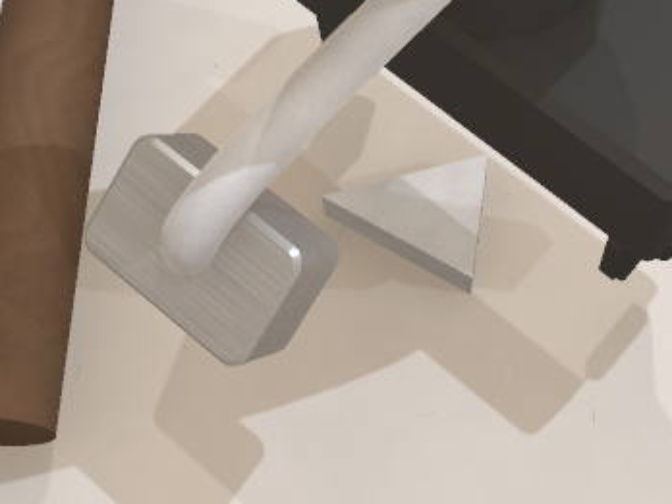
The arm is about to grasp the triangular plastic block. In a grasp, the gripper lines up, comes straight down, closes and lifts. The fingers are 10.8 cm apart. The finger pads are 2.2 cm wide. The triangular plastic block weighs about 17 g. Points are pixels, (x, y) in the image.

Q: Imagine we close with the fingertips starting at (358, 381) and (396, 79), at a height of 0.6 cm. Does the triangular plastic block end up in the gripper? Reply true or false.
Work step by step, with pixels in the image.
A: Way in: clear.
The fingers overlap it by 1.0 cm from their tips.
Width at the pads: 2.4 cm
Once gripped, the pads press on it about 25° from head-on.
Weight: about 17 g
Center of mass: (427, 217), 1.5 cm horizontally from the middle of where it's gripped
The pads can hold that.
Answer: true
